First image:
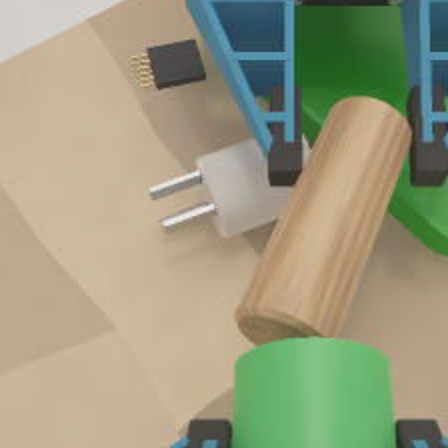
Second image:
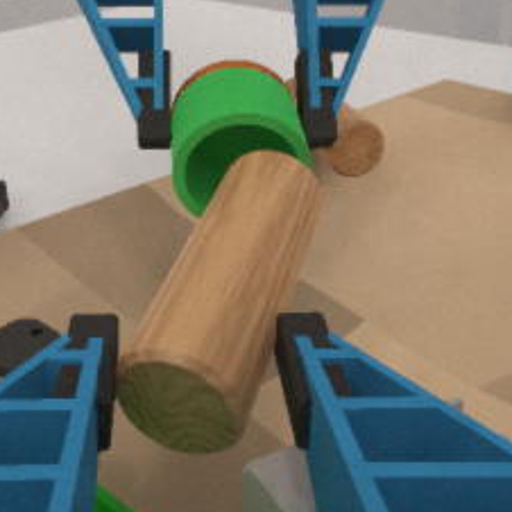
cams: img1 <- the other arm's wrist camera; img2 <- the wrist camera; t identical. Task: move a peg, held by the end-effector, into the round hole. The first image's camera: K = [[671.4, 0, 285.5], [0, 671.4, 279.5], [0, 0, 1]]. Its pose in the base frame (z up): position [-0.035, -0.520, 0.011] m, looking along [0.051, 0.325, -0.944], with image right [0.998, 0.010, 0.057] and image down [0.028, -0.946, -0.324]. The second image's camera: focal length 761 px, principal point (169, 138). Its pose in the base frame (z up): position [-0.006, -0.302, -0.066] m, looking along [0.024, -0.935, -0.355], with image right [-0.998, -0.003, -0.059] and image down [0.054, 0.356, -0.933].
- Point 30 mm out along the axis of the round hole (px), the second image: (253, 245)

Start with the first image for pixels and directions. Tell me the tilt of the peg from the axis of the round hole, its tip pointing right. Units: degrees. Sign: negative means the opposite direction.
-21.1

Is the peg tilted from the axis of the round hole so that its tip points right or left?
Left
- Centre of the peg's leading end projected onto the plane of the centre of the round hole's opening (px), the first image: (280, 369)
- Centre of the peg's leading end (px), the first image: (280, 340)
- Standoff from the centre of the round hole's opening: 7.8 mm

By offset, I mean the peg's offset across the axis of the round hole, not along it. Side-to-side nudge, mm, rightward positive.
7.6 mm

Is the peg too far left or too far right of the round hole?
left
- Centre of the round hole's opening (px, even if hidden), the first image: (311, 369)
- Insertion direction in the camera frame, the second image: [-0.01, -0.52, 0.86]
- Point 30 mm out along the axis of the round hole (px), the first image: (309, 262)
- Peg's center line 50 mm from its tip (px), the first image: (345, 187)
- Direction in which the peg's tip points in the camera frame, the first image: [-0.36, 0.82, -0.45]
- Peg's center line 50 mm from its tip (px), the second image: (214, 320)
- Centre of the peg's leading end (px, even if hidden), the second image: (274, 191)
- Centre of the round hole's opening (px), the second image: (241, 174)

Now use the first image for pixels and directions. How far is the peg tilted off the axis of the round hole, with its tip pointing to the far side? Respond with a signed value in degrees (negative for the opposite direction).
+0.2

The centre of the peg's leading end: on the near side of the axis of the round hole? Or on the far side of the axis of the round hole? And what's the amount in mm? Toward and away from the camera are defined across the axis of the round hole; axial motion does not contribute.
Far side, 0.1 mm
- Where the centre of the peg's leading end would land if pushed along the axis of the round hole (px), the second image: (270, 174)

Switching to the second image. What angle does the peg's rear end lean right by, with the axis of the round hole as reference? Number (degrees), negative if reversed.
-20.5

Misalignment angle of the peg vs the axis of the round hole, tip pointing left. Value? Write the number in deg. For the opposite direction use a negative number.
-20.5
